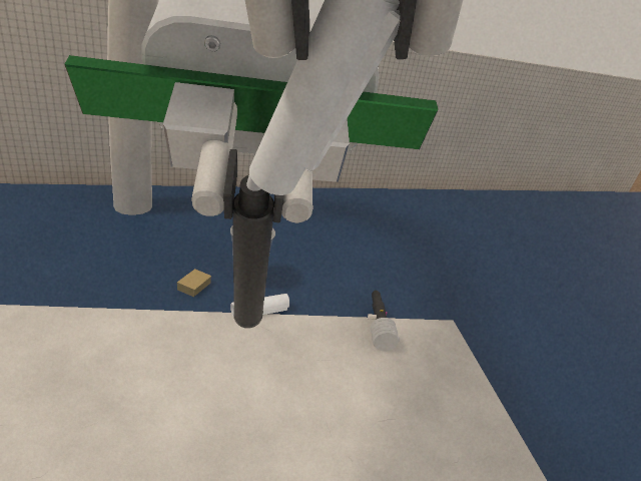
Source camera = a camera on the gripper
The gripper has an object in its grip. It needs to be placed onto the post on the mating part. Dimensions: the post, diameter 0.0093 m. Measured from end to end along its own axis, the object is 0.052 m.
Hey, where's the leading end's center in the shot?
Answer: [272, 177]
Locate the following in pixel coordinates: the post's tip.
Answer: [255, 171]
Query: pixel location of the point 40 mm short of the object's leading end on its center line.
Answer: [340, 42]
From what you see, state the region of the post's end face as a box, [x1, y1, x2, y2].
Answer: [250, 167, 260, 174]
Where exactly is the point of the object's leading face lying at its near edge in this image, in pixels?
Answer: [272, 194]
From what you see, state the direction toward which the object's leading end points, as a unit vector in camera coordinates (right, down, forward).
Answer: [-0.43, 0.62, 0.65]
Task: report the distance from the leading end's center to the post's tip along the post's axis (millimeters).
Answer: 3.2 mm
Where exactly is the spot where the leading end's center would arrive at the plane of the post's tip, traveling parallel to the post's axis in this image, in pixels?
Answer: [271, 185]
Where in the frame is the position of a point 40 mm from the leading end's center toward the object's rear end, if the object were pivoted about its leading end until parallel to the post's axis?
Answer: [286, 38]
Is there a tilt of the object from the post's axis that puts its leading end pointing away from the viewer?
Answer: No
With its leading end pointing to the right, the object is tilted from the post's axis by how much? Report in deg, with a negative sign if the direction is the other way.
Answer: -17
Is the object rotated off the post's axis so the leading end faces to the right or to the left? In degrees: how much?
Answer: Left, 17°
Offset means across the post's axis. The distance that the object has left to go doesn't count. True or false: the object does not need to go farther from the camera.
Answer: False
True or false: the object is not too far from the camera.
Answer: True
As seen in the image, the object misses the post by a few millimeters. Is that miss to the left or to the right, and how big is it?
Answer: To the right, 4.7 mm
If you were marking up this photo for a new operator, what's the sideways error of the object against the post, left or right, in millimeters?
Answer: Right, 4.7 mm
